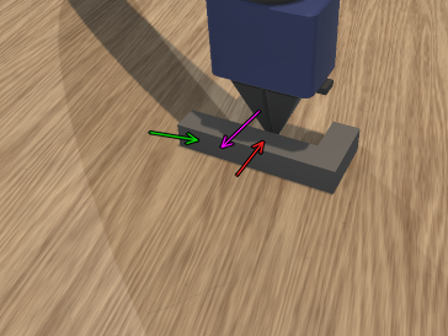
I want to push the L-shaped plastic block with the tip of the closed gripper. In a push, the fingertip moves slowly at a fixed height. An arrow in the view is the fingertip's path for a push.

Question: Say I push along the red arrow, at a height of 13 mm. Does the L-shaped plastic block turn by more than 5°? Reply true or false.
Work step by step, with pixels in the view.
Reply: The push goes from (237, 174) to (262, 142).
In the view, it goes mostly up.
The center of mass is at (275, 149).
The push's line passes left of the center of mass.
Pushing up, left of the center of mass, turns it clockwise.
Answer: true
